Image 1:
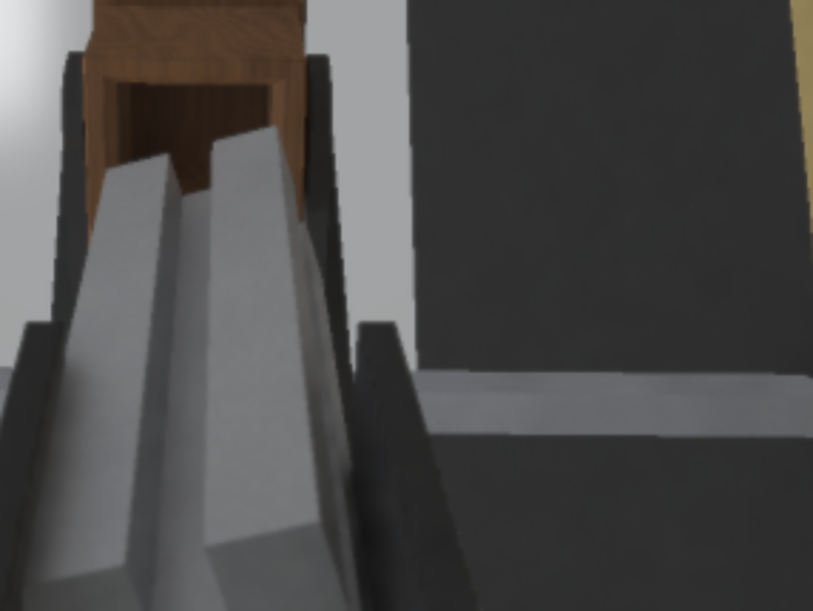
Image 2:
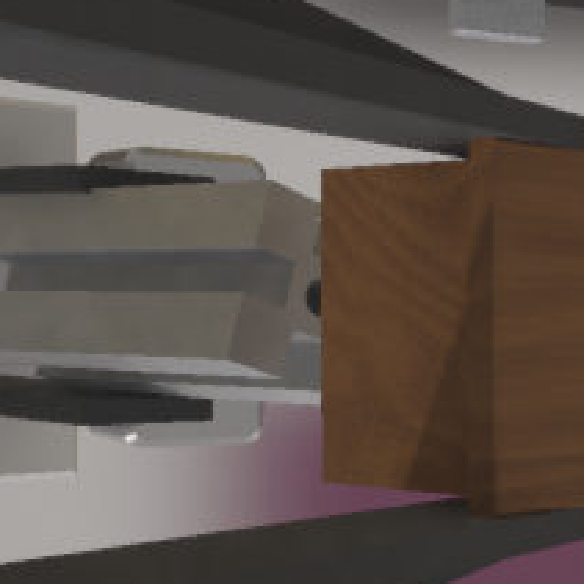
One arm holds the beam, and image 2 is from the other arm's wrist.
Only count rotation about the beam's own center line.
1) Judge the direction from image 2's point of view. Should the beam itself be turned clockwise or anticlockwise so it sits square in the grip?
anticlockwise

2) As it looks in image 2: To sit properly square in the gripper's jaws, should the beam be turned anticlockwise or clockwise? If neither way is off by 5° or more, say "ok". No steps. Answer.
anticlockwise

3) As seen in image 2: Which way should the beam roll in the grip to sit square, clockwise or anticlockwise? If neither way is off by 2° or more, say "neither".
anticlockwise

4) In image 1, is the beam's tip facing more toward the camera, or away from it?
away
